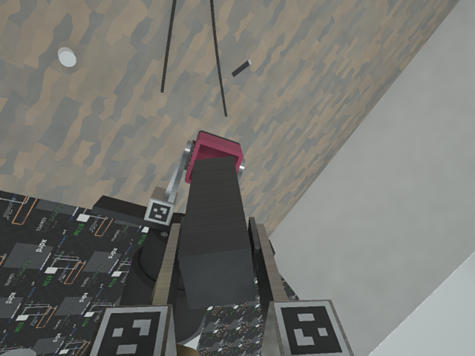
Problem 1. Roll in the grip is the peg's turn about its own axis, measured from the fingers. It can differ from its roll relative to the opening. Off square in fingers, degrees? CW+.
-8°

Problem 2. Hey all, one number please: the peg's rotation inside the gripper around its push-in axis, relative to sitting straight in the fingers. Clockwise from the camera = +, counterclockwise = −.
-8°

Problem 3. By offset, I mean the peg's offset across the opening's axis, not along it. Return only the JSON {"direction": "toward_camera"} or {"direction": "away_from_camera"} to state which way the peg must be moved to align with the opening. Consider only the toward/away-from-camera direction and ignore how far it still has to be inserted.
{"direction": "away_from_camera"}

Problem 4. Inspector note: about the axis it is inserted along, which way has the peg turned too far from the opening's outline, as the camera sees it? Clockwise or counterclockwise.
counterclockwise

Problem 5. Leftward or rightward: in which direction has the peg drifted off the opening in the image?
Rightward
